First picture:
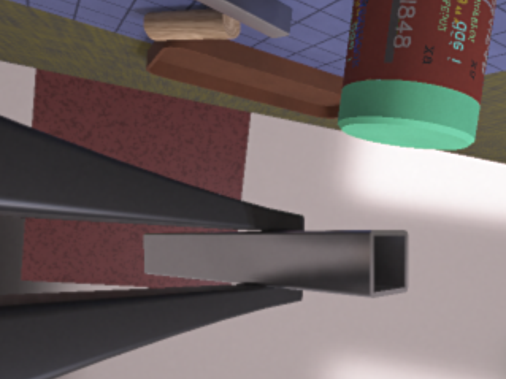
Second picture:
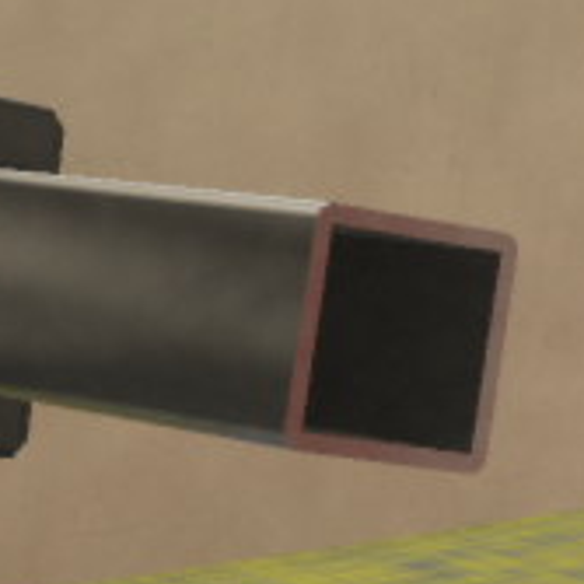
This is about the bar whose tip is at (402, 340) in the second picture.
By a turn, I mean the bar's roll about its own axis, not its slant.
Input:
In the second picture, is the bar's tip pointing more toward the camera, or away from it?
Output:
toward

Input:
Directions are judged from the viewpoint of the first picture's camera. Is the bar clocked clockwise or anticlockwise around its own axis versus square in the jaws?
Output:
anticlockwise
